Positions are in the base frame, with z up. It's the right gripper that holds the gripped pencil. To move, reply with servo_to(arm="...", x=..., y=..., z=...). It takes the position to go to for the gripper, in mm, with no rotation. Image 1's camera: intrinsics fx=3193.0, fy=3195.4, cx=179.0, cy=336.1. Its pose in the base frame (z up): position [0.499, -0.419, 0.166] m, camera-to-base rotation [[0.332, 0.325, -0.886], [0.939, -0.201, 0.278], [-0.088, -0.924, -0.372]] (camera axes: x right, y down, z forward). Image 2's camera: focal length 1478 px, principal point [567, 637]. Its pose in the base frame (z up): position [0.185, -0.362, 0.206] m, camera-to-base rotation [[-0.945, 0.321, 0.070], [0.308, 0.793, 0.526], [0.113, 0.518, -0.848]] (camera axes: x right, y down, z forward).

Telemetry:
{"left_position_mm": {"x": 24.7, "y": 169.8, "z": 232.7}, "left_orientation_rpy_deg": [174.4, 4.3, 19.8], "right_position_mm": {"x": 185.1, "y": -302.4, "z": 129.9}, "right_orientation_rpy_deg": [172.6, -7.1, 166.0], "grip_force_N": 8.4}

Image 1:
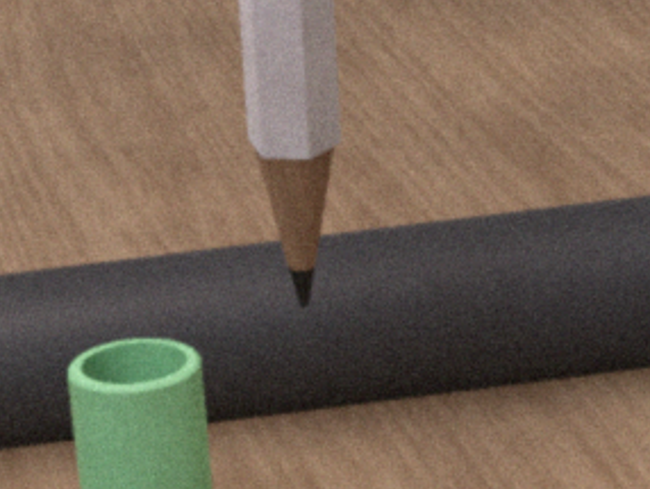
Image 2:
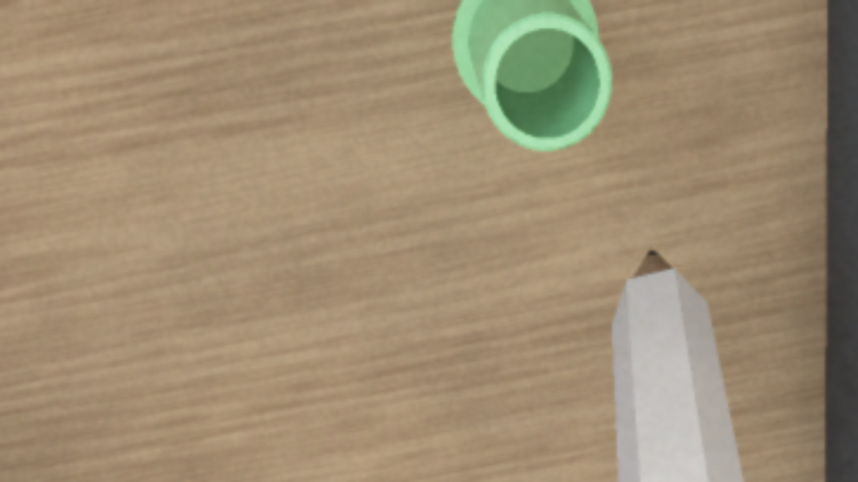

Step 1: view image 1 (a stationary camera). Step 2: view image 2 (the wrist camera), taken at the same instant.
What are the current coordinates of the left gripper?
{"x": 24.7, "y": 169.8, "z": 232.7}
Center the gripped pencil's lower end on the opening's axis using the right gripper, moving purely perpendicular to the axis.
servo_to(arm="right", x=191.0, y=-325.4, z=129.9)
